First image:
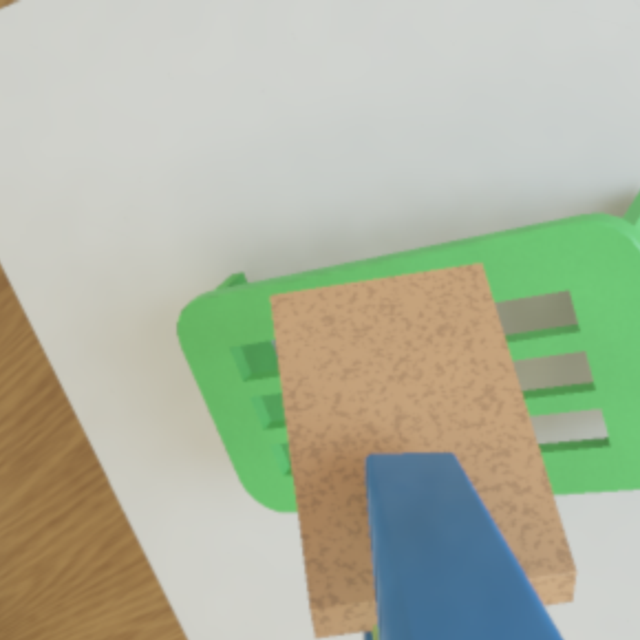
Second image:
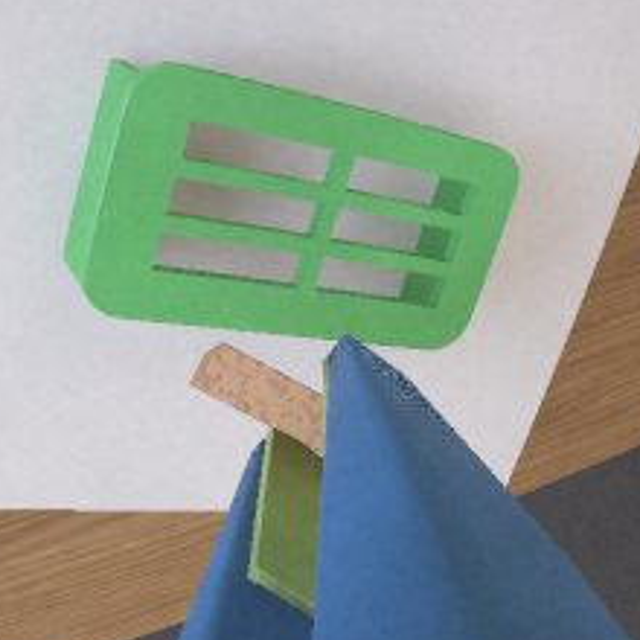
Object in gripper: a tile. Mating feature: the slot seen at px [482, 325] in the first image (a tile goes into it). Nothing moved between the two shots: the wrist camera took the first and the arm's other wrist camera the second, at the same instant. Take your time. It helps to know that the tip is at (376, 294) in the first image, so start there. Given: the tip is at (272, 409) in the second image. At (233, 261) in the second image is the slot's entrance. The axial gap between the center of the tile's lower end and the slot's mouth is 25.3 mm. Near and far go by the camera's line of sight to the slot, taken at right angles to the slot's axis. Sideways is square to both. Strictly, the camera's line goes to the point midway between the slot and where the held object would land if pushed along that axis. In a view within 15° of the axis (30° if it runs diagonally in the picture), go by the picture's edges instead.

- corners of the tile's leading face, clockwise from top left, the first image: (269, 294), (481, 262), (481, 294), (275, 326)
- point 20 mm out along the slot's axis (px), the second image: (276, 302)
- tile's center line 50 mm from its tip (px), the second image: (317, 422)
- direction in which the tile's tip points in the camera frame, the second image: [-0.19, 0.00, 0.98]
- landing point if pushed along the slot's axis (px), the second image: (220, 347)
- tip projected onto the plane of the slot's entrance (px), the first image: (438, 226)
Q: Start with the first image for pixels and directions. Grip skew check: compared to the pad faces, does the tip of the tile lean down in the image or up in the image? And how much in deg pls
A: up, 20 degrees
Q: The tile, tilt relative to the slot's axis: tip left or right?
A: left
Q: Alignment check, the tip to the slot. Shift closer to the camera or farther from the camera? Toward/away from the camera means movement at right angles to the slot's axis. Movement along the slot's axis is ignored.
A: farther
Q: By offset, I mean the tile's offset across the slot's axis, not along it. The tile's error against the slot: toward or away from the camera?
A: Toward
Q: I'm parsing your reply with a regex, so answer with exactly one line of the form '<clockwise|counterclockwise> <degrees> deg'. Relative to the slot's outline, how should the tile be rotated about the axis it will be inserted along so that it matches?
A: counterclockwise 18 deg
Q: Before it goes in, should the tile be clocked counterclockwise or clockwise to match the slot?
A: counterclockwise
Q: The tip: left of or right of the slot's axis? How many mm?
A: left, 15.6 mm
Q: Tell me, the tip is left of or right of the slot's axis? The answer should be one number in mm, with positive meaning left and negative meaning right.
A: +15.6
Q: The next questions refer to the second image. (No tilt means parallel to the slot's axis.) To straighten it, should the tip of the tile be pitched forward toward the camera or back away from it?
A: The tip should be pitched forward toward the camera.
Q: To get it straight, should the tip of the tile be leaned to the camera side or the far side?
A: Lean it 33° to the camera side.
